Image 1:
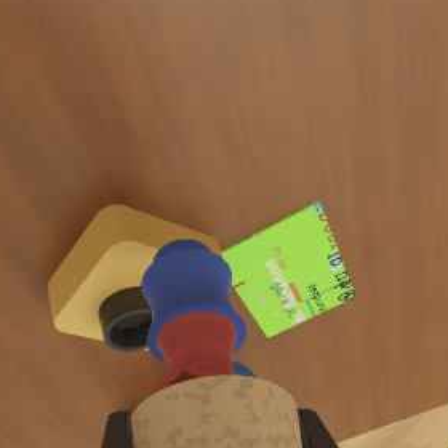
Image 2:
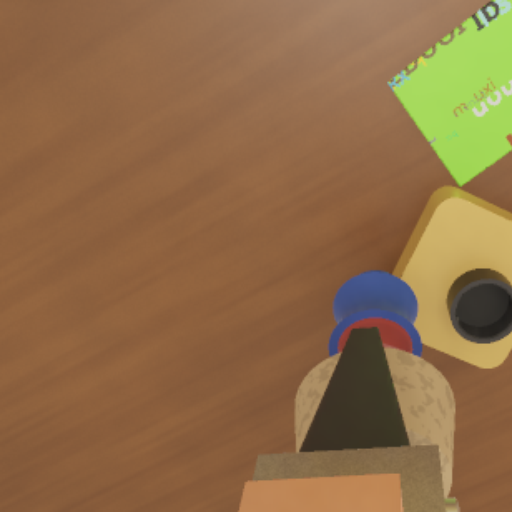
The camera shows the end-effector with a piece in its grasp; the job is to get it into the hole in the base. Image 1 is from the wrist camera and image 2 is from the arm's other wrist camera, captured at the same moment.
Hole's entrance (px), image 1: (137, 331)
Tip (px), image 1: (182, 260)
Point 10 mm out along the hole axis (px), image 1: (144, 358)
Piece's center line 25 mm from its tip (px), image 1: (195, 334)
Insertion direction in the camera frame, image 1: [-0.20, -0.72, 0.66]
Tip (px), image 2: (375, 293)
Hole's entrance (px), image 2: (485, 312)
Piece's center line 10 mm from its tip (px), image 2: (375, 313)
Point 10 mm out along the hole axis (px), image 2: (492, 326)
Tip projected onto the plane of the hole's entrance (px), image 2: (375, 290)
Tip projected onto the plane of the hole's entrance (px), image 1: (180, 254)

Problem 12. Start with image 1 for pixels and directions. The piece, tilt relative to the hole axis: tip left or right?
Right

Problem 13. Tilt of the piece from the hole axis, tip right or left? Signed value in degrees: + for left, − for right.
-8

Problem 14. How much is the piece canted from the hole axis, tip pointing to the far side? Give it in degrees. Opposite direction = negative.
5

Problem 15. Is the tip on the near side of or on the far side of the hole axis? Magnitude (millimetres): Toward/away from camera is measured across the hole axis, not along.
27.1 mm to the near side

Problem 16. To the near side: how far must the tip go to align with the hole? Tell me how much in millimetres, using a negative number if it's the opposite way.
-27.1
